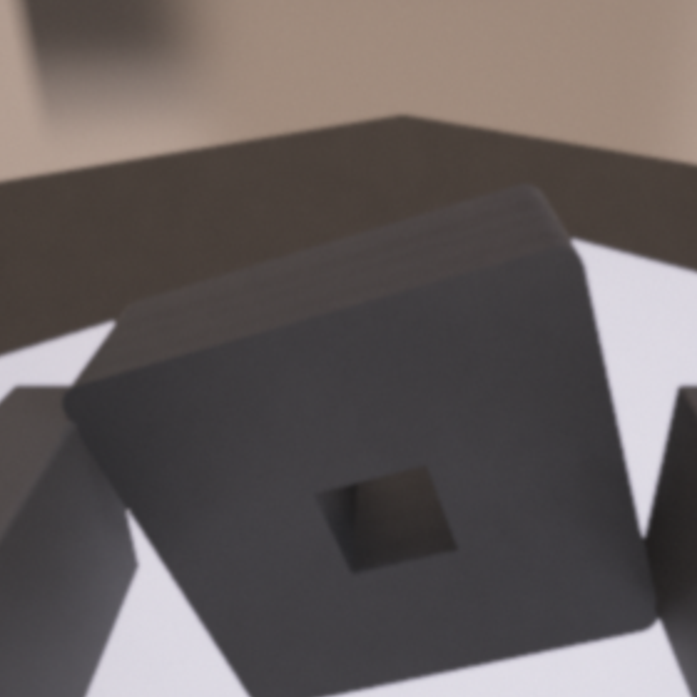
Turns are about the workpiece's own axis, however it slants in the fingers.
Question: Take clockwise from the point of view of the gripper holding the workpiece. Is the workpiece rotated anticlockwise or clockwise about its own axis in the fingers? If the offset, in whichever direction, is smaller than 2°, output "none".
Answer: Anticlockwise
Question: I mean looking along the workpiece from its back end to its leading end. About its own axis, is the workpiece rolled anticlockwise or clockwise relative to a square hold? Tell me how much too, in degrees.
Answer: 17.9° anticlockwise
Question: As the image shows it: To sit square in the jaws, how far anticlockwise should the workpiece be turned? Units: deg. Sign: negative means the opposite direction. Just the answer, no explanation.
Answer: -17.9
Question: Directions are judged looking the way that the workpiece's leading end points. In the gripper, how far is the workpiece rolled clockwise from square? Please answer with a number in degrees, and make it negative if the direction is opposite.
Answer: -17.9
